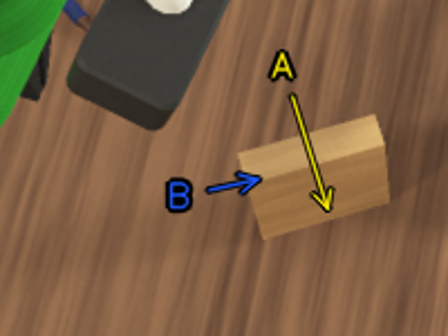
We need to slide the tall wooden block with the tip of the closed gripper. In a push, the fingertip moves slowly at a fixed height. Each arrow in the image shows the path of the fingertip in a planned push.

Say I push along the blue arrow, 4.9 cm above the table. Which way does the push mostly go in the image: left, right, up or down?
right

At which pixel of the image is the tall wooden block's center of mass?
(317, 178)

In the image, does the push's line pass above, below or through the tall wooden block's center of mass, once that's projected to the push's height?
Through it

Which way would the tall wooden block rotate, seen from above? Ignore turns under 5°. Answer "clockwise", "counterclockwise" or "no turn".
no turn
